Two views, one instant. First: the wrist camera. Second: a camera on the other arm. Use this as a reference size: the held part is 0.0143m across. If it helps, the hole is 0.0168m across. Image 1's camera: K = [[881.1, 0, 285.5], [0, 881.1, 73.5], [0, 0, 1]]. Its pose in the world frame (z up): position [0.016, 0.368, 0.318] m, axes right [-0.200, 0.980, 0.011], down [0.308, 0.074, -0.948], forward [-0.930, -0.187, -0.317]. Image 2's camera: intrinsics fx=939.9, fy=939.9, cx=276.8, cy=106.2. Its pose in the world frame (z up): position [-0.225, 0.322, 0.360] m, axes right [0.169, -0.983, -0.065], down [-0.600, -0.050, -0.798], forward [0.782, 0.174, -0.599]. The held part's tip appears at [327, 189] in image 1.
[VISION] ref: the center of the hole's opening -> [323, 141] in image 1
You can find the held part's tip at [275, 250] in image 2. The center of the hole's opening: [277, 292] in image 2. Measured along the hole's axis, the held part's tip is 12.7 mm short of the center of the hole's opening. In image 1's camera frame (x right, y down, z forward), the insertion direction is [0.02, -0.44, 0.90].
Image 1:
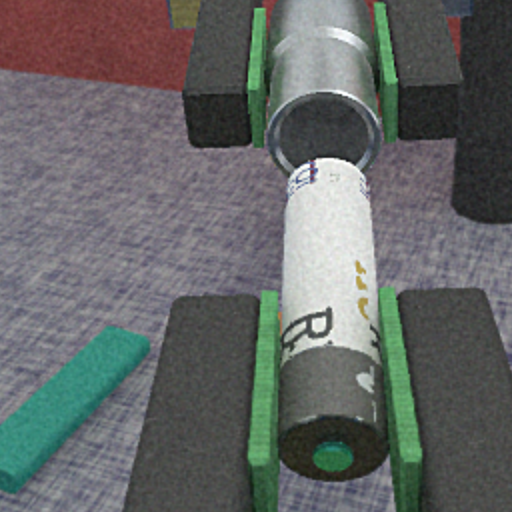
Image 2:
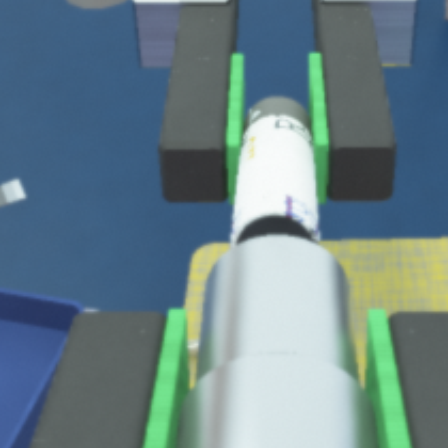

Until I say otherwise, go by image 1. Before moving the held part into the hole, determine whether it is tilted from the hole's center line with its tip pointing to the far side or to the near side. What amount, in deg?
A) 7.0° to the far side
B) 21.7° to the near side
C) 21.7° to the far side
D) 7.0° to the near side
D
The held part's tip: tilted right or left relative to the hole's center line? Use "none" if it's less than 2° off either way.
none
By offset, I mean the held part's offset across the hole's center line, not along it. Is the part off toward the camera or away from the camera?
away from the camera
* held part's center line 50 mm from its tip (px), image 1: [332, 451]
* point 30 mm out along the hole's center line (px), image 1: [326, 241]
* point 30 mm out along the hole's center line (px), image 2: [277, 180]
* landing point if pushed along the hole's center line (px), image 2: [274, 303]
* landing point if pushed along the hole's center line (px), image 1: [326, 150]
